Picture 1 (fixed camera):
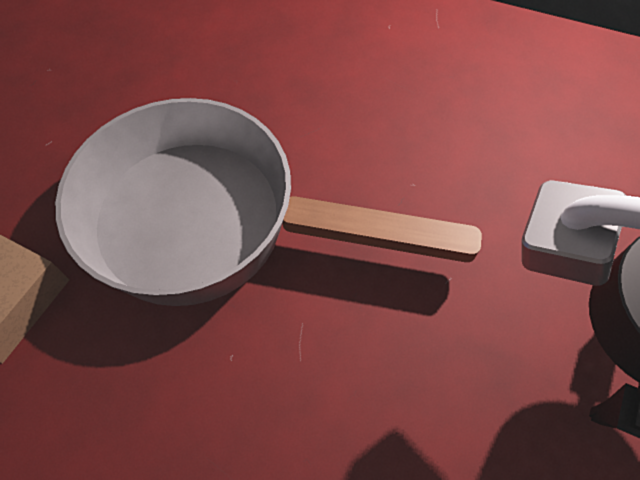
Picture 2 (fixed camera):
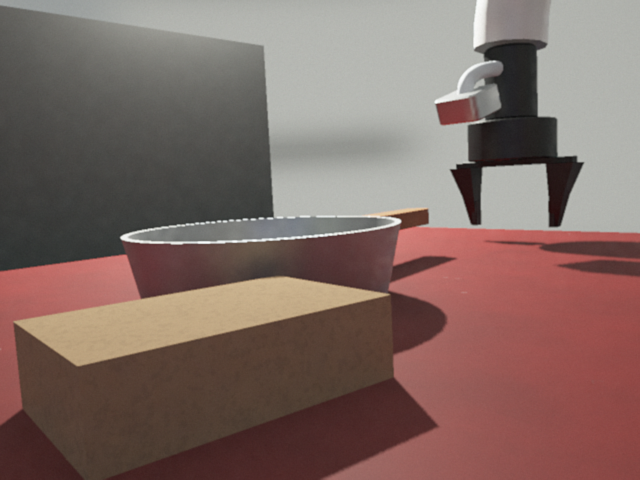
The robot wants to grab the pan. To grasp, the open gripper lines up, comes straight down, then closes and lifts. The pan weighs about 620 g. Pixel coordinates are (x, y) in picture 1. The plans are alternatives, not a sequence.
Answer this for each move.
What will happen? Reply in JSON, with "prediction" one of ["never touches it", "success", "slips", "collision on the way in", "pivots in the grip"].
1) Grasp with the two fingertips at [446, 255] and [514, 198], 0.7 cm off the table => {"prediction": "collision on the way in"}
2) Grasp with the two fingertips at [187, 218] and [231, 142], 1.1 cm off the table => {"prediction": "collision on the way in"}
